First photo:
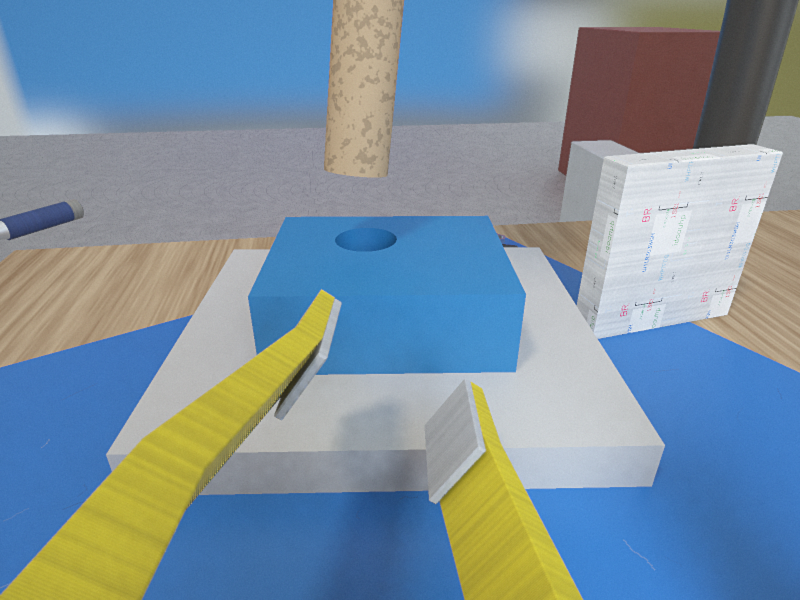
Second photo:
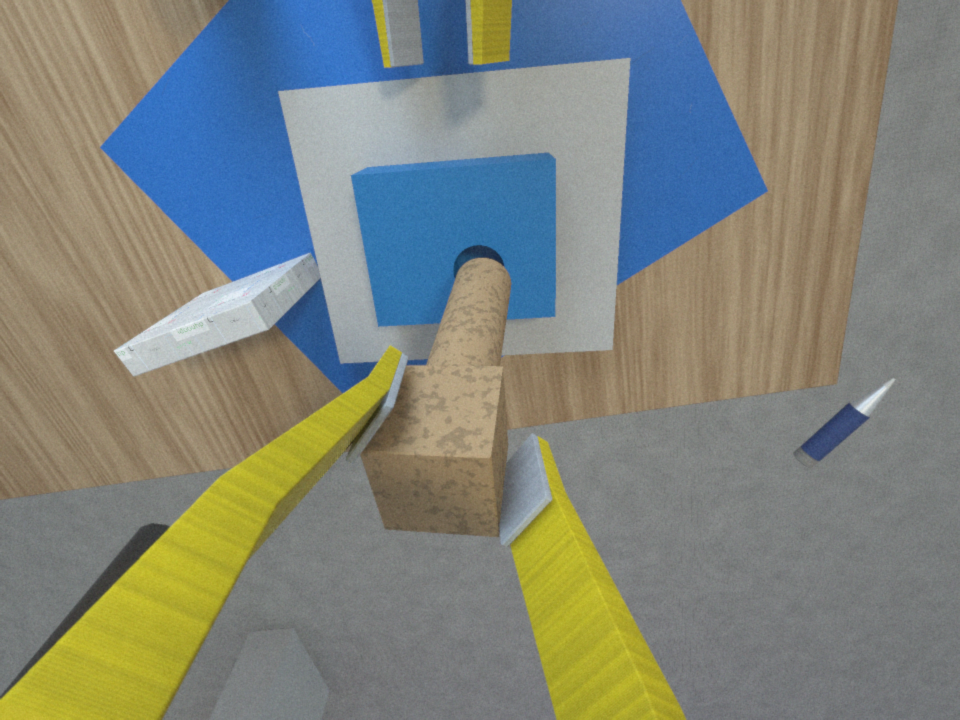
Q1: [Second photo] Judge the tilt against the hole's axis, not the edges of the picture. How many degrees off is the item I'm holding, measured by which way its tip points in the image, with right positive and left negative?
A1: 5°
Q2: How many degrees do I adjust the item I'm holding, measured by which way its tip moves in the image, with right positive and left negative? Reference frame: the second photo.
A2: -5°
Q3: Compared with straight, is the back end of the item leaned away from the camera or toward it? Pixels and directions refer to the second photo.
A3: Away from the camera
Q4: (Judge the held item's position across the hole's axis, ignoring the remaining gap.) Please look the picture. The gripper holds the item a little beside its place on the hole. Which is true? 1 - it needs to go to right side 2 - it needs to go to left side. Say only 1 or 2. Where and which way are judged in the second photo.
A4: 2
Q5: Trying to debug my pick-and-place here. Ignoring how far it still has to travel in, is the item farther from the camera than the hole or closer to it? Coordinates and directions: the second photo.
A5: Closer
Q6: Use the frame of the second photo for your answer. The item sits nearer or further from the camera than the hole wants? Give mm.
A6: Nearer, 4.0 mm.
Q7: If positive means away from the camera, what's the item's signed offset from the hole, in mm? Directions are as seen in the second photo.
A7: -4.0 mm
